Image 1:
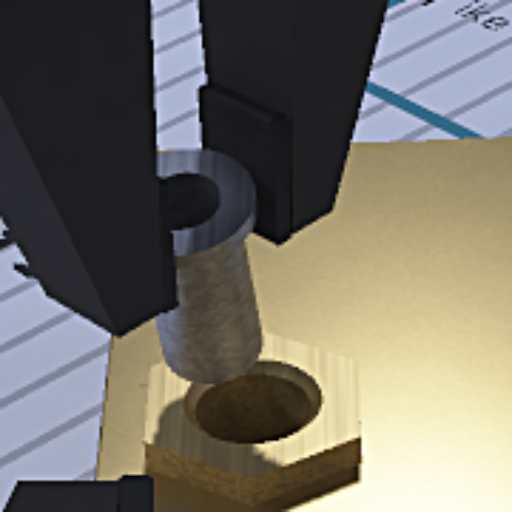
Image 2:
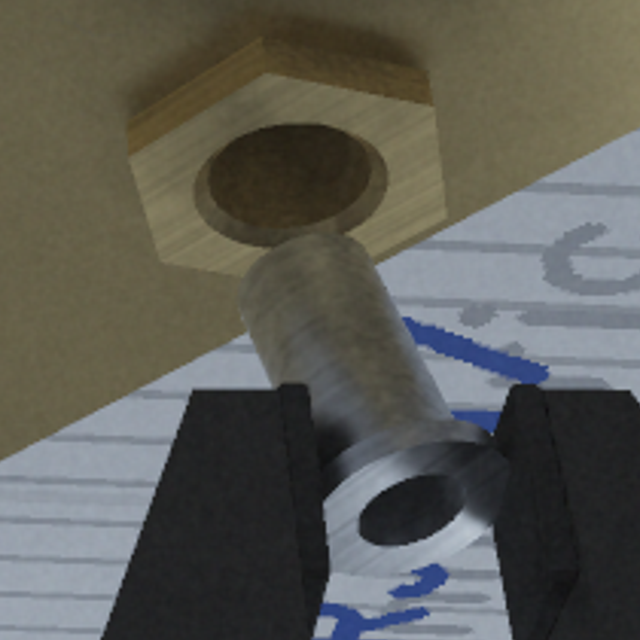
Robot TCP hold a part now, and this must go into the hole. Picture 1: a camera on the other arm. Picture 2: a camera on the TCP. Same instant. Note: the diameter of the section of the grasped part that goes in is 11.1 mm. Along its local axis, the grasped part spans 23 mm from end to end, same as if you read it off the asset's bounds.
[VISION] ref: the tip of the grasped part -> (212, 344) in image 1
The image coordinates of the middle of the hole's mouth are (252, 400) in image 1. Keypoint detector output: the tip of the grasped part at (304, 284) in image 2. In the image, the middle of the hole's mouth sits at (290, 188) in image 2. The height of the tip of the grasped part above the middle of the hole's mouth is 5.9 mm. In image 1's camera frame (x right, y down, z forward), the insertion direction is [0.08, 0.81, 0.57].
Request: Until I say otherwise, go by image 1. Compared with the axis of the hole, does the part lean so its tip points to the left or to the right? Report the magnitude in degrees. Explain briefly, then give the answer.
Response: Tip at (212, 344)
20 mm back along its center line: (186, 220)
If it were straight, that would be at (201, 190)
The difference has a component of 16.7 px to the left
At about 9.63 px/mm, that's 16.7 / 9.63 = 1.7 mm
Its tail end leans asin(1.7 / 20) = 5° that way, so its tip points to the right
Final answer: 5° right
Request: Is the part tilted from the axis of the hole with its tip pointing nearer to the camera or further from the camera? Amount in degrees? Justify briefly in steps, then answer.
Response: If it were straight, the part would be seen about 54° from end-on
It's seen about 41° from end-on
Its tail end leans 54 - 41 = 13° nearer to the camera, so its tip points further from the camera
Final answer: 13° further
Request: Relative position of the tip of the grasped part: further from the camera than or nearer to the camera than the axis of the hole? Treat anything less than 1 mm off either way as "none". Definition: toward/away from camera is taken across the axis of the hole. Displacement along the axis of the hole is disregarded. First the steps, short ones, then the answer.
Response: Image 1: tip at (212, 344), hole at (252, 400)
Image 2: tip at (304, 284), hole at (290, 188)
Let g be the gap along the axis, d the offset away from image 1's camera, and s the offset to the right in image 1
s ≈ -4.0 mm
In image 1 it looks 6.4 mm out along the axis: 0.79 g + 0.61 d + 0.01 s = 6.4
In image 2 it looks 0.2 mm across the axis (right is positive): -0.8 d - 0.6 s = 0.2
Solving: g = 6.0 mm, d = 2.7 mm
Final answer: further
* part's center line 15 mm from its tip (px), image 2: (371, 426)
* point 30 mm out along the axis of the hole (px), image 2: (330, 517)
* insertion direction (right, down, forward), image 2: [0.01, -0.78, 0.63]
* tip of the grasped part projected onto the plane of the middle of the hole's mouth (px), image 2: (297, 226)
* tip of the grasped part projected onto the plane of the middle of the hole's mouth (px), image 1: (215, 387)
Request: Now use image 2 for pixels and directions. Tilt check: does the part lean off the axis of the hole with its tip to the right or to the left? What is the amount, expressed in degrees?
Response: 14° left
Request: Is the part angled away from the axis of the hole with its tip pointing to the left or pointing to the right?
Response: left
